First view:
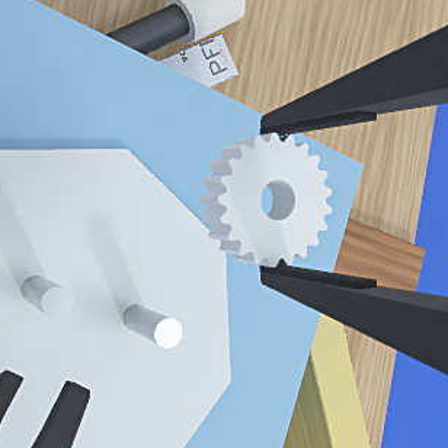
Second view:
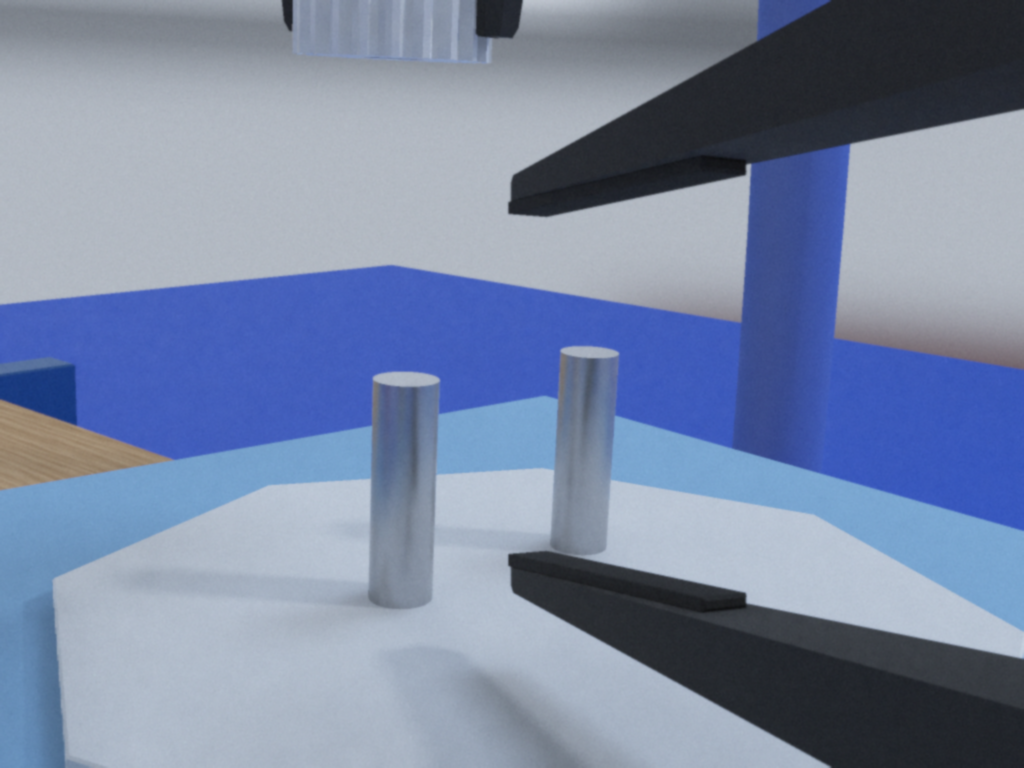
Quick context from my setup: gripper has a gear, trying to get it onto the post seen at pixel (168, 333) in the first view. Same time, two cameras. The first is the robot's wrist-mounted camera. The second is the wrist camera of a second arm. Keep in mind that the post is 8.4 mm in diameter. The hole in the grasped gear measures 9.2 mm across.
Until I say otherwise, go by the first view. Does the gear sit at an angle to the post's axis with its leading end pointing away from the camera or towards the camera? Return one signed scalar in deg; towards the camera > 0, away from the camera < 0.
0
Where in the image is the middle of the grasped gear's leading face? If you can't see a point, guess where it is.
(256, 200)
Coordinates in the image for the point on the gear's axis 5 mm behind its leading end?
(267, 200)
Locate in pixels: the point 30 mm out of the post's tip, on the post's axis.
(214, 354)
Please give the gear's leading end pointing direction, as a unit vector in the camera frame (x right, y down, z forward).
[-0.50, 0.00, 0.86]
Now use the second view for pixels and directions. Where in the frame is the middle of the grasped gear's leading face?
(392, 58)
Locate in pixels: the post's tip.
(589, 352)
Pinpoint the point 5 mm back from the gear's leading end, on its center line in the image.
(393, 24)
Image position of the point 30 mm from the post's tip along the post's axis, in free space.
(602, 138)
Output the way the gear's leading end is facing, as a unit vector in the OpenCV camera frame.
[-0.04, 0.97, 0.22]
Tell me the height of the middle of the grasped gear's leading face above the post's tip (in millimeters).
40
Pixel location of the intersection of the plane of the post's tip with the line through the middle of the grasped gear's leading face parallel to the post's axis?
(386, 315)
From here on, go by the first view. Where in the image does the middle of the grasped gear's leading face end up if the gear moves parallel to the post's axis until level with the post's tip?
(188, 200)
